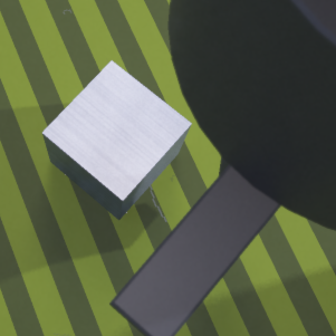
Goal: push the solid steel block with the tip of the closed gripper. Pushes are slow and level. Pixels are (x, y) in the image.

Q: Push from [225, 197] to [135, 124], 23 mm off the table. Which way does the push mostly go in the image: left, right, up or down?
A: left

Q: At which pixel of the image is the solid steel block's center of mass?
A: [115, 144]

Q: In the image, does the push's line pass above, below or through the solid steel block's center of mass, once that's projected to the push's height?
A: Above it

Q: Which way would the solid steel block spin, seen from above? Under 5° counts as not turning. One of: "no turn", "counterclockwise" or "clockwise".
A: counterclockwise
